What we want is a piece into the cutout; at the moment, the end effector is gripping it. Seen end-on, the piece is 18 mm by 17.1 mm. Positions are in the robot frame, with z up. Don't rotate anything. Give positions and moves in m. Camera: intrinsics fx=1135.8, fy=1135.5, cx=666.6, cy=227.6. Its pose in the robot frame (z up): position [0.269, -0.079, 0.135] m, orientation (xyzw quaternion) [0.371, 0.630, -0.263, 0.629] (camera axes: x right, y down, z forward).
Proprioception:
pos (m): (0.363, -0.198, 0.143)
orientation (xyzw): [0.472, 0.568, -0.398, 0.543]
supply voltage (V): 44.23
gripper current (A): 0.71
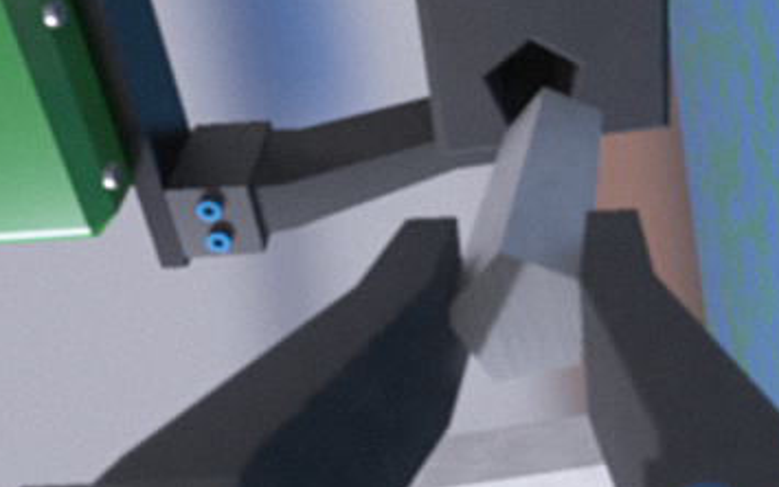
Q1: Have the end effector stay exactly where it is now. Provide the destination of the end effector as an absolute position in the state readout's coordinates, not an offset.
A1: (0.363, -0.198, 0.143)

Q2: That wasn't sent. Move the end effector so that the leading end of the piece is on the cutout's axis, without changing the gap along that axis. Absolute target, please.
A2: (0.362, -0.198, 0.145)
